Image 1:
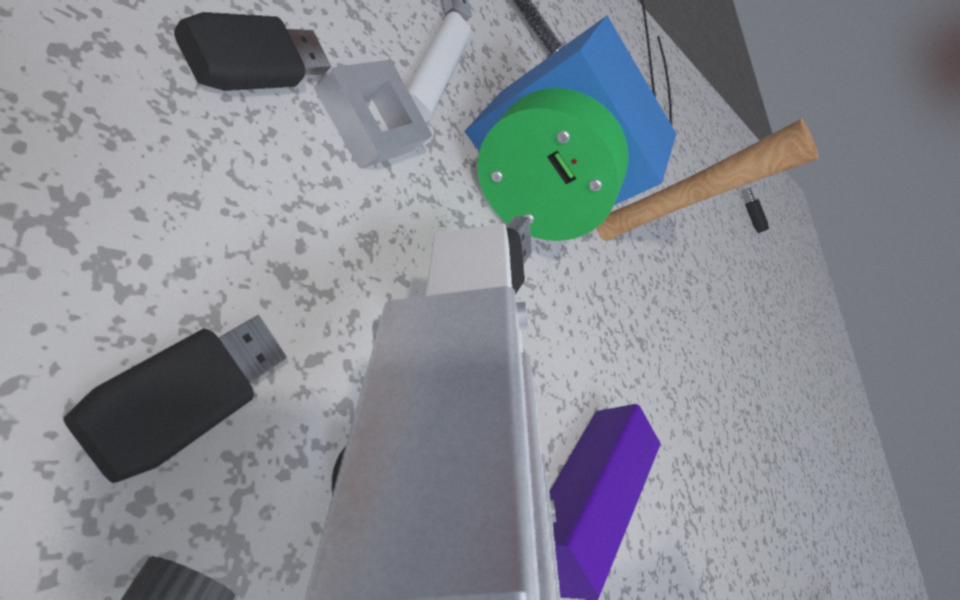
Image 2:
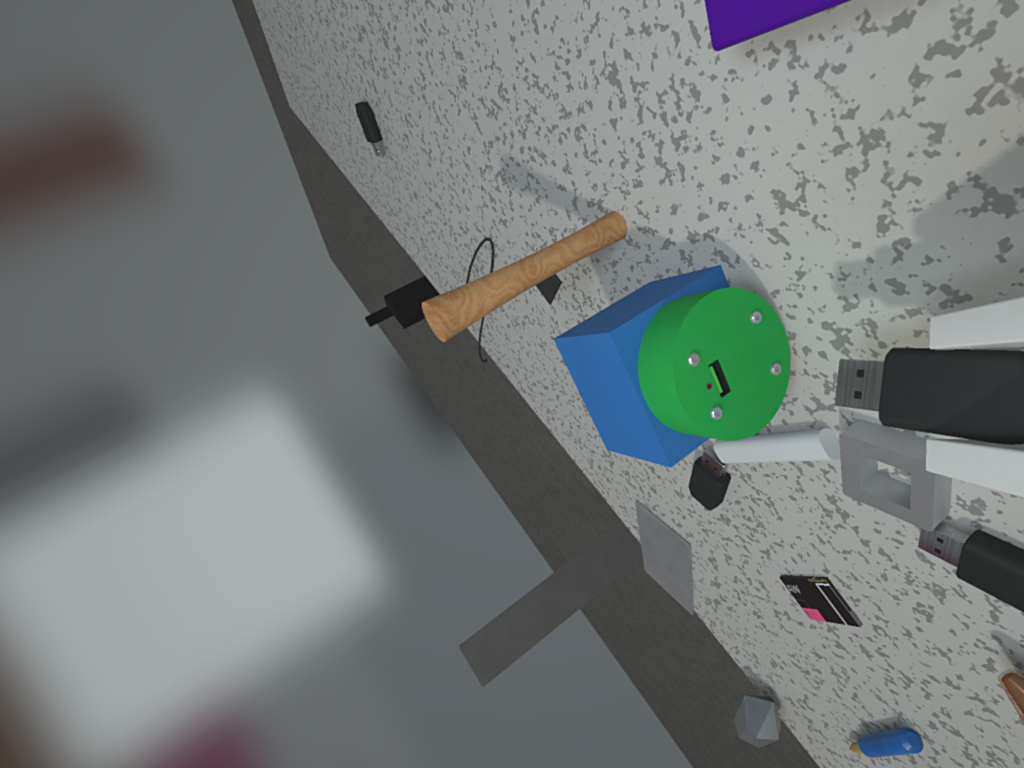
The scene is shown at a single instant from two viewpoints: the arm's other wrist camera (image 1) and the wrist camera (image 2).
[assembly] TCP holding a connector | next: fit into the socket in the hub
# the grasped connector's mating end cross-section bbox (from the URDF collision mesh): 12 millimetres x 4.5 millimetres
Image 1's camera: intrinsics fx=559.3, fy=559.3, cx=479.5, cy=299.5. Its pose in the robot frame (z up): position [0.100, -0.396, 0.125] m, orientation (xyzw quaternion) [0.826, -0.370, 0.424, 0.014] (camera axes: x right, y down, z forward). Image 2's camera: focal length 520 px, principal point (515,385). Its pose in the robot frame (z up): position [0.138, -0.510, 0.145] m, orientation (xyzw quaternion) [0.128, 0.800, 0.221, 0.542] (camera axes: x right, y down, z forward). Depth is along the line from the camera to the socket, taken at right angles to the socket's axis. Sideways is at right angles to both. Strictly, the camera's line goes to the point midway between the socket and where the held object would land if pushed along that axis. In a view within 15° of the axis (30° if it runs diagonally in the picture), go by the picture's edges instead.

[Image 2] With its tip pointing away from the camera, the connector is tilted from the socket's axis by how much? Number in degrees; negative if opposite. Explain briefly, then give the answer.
If it were straight, the connector would be seen about 54° from end-on
It's seen about 57° from end-on
Its back end leans 57 - 54 = 3° farther from the camera, so its tip points closer to the camera
Answer: -3
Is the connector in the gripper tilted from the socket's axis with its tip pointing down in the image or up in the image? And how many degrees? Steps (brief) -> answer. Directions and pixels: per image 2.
Tip at (842,382)
30 mm back along its center line: (988,395)
If it were straight, that would be at (985,386)
The difference has a component of 9.0 px down in the image
At about 4.96 px/mm, that's 9.0 / 4.96 = 1.8 mm
Its back end leans asin(1.8 / 30) = 3° that way, so its tip points up in the image
Answer: up, 3°
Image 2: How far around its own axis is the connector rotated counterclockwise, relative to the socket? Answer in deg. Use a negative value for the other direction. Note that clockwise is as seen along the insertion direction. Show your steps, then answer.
Across its tip, its midline runs from (839,405) to (844,358)
Matched to the socket, that would run from (847,402) to (836,361)
So it's rolled about 31° clockwise
Answer: -31
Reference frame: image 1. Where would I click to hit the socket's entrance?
(561,167)
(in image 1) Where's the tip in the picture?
(523,234)
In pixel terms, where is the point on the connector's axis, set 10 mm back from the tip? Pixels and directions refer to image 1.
(510,252)
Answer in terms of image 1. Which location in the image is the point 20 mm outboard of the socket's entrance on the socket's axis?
(545,196)
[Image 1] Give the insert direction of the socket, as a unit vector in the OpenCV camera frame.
[0.37, -0.62, 0.69]
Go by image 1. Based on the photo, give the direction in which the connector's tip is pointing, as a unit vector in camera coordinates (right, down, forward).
[0.41, -0.57, 0.71]
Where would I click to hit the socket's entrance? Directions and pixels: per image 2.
(719,378)
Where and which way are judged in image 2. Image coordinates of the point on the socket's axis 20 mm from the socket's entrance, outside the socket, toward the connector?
(770,380)
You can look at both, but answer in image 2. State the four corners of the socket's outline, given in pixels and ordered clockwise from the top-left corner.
(707,365), (717,358), (731,391), (721,398)
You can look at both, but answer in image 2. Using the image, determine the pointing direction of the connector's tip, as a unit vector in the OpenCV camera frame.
[-0.41, -0.10, 0.90]
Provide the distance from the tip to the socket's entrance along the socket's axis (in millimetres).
42.1 mm
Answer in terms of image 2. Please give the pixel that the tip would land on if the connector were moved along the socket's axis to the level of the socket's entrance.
(719,378)
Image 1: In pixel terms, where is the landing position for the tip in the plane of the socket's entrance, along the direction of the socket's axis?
(561,167)
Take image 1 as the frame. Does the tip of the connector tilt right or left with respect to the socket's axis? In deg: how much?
right, 4°
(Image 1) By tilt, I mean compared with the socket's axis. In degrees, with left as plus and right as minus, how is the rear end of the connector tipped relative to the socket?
+4°
